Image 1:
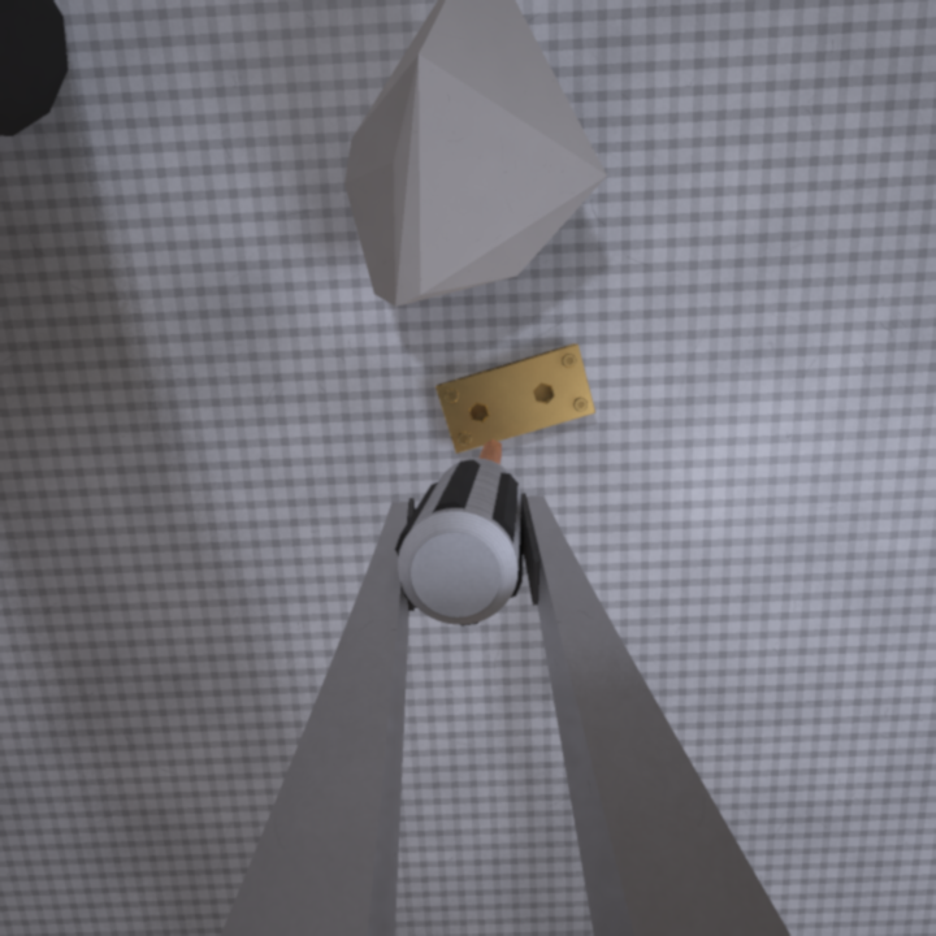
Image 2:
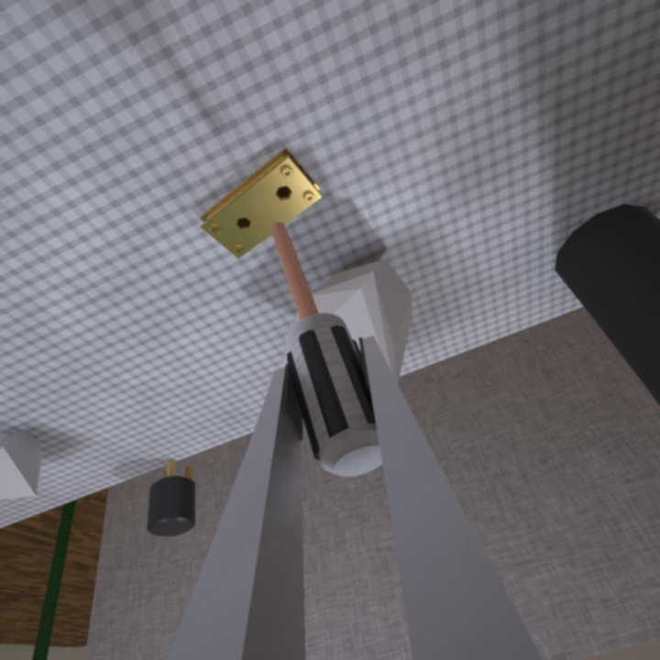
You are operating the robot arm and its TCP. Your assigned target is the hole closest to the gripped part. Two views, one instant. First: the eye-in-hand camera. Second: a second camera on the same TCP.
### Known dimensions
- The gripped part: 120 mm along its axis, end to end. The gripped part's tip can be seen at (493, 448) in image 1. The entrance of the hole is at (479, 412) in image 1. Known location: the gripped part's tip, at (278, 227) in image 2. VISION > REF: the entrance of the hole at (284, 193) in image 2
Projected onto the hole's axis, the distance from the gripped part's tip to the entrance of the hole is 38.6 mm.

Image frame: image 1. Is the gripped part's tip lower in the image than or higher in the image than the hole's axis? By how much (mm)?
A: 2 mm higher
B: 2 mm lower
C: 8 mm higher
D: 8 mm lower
D
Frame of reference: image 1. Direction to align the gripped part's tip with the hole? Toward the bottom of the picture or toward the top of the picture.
Up
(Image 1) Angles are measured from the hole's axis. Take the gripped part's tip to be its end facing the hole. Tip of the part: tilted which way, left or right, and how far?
5° to the right
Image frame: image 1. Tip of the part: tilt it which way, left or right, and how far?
5° to the left
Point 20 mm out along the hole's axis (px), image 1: (479, 419)
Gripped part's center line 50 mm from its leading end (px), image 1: (483, 481)
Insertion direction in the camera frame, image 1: [0.01, -0.22, 0.98]
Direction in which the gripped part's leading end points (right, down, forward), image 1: [0.10, -0.22, 0.97]
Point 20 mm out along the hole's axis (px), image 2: (289, 214)
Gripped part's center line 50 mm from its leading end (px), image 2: (303, 298)
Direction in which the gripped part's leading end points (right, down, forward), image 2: [-0.27, -0.70, 0.66]
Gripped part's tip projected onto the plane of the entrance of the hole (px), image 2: (269, 184)
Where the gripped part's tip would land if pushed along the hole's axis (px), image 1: (490, 431)
